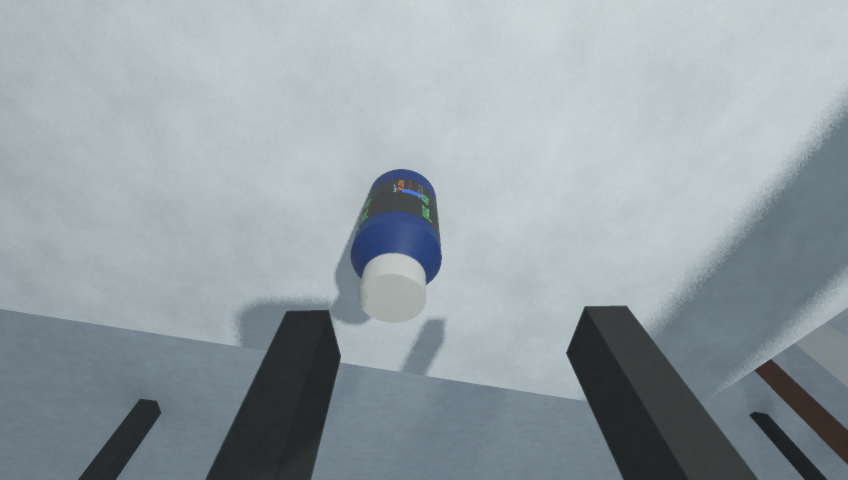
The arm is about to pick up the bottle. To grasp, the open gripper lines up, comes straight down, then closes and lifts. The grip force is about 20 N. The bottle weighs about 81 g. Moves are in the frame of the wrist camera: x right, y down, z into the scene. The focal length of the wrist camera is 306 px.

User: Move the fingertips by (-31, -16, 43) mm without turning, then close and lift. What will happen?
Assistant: It's held firmly, and lifts cleanly.

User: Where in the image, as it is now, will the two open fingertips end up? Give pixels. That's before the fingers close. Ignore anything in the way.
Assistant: (296, 270) and (463, 268)

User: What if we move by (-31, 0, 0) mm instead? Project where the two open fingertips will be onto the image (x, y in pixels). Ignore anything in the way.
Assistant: (245, 330) and (481, 327)

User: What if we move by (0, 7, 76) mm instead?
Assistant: (373, 304) and (509, 302)
